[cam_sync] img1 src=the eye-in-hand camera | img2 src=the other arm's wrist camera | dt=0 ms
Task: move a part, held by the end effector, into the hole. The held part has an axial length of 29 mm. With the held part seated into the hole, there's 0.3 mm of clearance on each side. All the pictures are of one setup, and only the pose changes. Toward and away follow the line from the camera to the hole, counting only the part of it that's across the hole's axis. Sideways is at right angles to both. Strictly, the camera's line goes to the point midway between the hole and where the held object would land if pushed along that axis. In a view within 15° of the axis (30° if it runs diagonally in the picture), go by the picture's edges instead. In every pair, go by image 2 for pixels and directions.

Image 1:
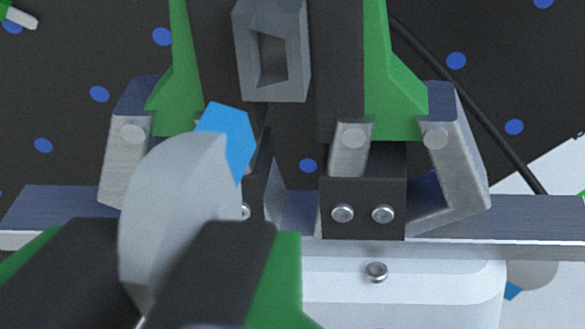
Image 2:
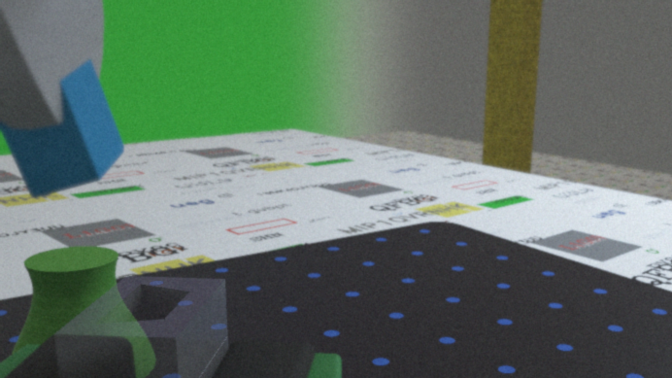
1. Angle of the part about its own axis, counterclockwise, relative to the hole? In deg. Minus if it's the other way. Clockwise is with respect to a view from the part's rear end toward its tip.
3

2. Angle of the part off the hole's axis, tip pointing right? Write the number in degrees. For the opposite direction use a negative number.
15

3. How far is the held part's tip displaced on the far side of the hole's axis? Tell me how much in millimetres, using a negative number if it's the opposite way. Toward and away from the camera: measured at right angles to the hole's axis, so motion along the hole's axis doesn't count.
-2.3
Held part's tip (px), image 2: [84, 170]
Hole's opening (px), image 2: [148, 303]
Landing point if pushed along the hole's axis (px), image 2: [99, 317]
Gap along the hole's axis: 13.5 mm

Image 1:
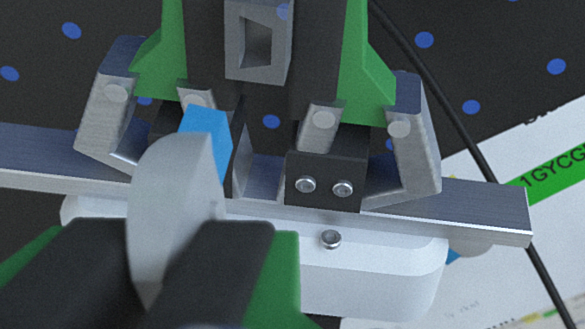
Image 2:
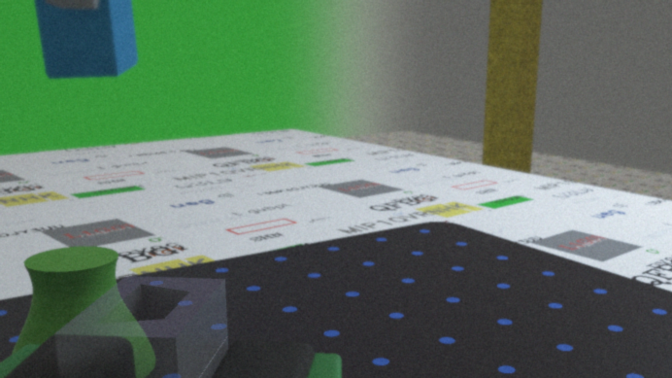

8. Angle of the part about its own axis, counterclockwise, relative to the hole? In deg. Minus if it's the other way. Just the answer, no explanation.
7

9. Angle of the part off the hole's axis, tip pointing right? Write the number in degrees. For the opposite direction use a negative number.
2

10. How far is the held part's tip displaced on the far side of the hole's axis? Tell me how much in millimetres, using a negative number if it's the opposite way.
-0.2
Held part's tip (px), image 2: [98, 69]
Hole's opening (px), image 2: [148, 303]
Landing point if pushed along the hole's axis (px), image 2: [119, 307]
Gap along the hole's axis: 21.8 mm
